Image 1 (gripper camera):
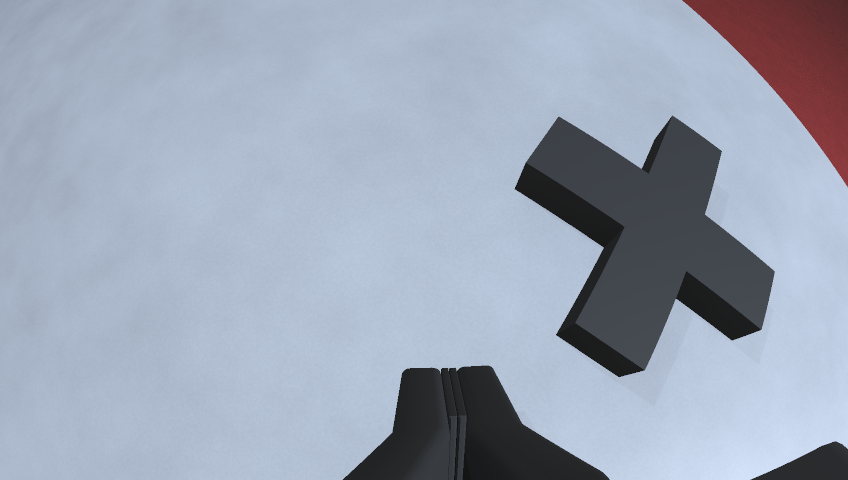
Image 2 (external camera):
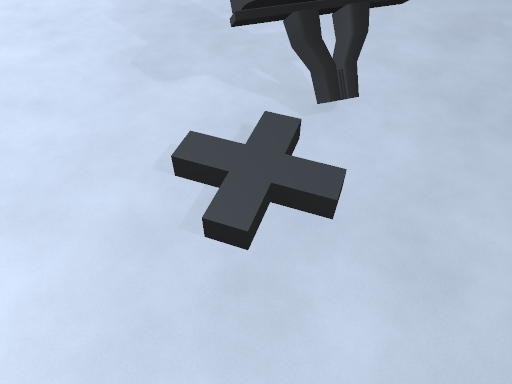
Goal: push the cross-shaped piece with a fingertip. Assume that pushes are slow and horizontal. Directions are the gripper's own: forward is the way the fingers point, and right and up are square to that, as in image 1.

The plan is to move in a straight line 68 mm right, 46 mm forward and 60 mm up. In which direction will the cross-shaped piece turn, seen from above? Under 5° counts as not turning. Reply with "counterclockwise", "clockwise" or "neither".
clockwise

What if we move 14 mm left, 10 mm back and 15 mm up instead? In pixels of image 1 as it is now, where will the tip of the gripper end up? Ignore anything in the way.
(390, 376)
